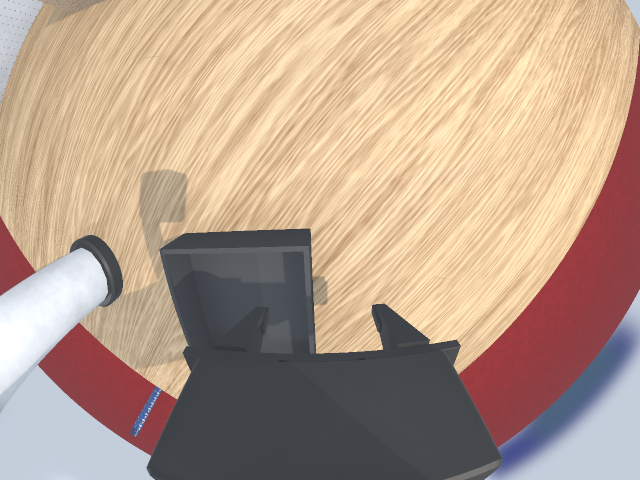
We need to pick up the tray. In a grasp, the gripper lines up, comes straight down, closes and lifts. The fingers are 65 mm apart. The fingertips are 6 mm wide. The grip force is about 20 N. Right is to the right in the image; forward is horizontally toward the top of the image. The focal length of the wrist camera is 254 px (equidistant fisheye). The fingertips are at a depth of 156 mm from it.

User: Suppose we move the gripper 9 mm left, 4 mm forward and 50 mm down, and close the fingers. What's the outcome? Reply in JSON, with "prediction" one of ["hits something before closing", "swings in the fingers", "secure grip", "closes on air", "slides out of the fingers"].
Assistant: {"prediction": "secure grip"}

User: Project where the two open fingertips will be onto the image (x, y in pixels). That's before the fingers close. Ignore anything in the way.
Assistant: [268, 271] and [348, 270]

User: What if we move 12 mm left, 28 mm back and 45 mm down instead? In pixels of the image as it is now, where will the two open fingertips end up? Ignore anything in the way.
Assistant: [267, 308] and [344, 307]

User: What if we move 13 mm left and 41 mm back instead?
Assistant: [257, 355] and [347, 354]

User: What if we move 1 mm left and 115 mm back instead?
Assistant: [284, 411] and [355, 409]

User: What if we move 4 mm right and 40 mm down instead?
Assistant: [283, 282] and [366, 280]

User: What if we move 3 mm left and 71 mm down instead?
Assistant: [279, 266] and [352, 264]

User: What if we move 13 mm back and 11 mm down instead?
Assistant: [274, 317] and [366, 315]

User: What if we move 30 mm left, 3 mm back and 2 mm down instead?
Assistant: [227, 310] and [324, 311]

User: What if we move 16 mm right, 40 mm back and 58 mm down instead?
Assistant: [302, 311] and [372, 309]
